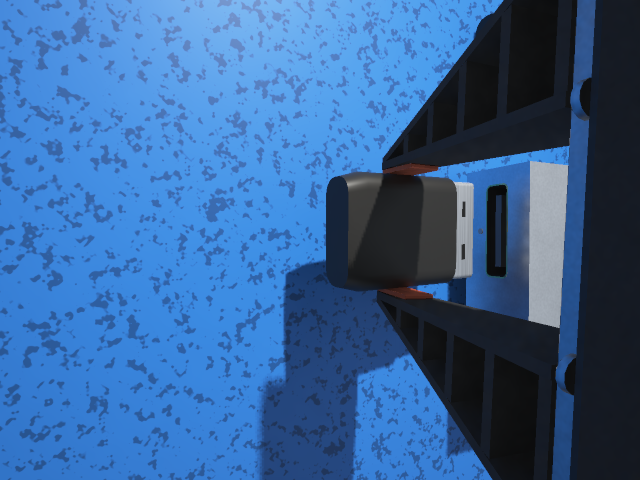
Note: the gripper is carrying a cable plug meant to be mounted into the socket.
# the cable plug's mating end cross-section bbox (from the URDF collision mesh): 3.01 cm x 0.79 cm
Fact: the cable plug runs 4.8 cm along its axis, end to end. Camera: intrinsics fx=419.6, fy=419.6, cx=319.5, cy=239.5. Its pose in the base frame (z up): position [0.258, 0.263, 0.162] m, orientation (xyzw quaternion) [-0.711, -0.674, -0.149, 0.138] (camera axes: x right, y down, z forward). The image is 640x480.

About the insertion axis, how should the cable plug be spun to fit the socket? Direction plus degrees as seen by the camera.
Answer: CCW 2°
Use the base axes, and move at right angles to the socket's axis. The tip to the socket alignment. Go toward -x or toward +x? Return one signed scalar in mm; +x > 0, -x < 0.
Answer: 0.0
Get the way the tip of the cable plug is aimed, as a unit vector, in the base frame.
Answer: [0.03, 0.99, -0.10]
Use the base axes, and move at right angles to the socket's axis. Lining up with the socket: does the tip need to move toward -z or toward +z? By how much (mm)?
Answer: -z, 0.2 mm
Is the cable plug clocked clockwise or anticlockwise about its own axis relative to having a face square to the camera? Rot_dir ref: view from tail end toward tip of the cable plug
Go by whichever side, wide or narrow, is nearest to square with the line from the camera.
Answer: Clockwise
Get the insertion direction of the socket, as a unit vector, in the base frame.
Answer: [0.06, 1.00, 0.00]
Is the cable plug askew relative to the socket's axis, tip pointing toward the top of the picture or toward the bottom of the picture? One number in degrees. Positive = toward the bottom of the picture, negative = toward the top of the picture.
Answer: -1
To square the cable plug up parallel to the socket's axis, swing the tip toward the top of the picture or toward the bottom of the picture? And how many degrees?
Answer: Down, 1 degree
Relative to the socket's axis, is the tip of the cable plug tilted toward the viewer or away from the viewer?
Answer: Away
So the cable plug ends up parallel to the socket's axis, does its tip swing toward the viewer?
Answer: Yes
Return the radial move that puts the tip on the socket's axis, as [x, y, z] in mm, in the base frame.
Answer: [0.0, 0.0, -0.2]
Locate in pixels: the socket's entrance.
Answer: (496, 230)
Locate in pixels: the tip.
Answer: (463, 230)
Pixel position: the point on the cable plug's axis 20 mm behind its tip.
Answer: (416, 230)
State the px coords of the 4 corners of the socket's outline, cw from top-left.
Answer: (487, 186), (506, 184), (506, 277), (486, 275)
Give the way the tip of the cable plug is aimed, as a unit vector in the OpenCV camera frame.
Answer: [0.87, -0.02, 0.49]
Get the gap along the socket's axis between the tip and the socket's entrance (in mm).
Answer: 14.3 mm
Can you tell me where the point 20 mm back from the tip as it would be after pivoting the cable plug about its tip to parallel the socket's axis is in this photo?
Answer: (412, 229)
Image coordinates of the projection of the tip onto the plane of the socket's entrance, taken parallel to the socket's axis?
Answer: (496, 230)
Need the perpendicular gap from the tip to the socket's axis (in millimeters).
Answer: 0.2 mm
